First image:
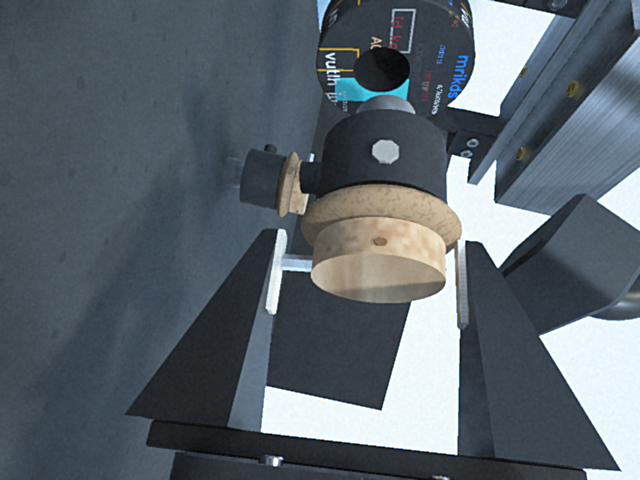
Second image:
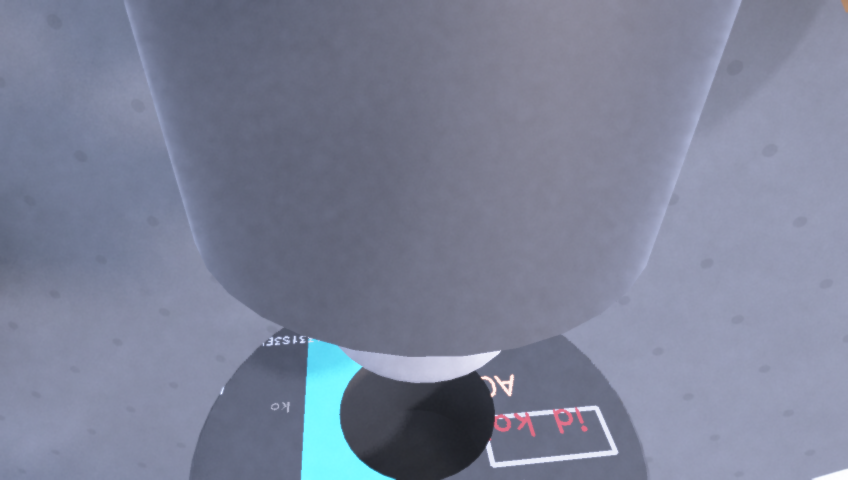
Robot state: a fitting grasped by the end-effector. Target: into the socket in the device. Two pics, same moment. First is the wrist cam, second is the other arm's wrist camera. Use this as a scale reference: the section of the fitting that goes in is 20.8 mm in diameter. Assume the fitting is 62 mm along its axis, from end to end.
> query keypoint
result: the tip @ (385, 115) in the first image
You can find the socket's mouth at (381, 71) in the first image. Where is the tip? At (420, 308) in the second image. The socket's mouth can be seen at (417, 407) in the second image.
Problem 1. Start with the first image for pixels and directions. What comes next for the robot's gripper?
Shift the fitting 2.2 mm to the left. Then slide it straight in.
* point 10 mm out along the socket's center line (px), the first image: (380, 91)
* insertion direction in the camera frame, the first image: [0.10, -0.89, 0.44]
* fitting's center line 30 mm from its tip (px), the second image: (429, 27)
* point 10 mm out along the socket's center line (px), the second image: (419, 359)
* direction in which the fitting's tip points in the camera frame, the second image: [-0.02, 0.79, 0.61]
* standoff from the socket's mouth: 21.3 mm
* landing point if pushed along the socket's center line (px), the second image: (416, 421)
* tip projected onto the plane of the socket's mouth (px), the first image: (387, 72)
